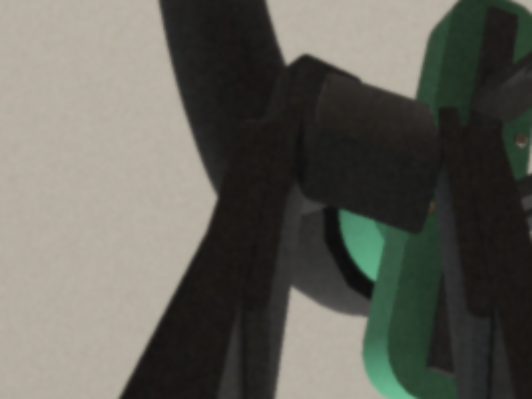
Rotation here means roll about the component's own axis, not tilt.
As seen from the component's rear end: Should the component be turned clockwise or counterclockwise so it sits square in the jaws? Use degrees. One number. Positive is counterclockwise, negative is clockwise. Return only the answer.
17
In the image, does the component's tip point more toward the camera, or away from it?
away
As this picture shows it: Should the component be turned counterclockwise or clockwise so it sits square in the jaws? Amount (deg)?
17° counterclockwise
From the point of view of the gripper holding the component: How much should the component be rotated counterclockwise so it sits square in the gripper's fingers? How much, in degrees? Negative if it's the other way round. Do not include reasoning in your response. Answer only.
17
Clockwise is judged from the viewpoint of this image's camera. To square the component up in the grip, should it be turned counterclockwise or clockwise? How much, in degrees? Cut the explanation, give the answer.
17° counterclockwise
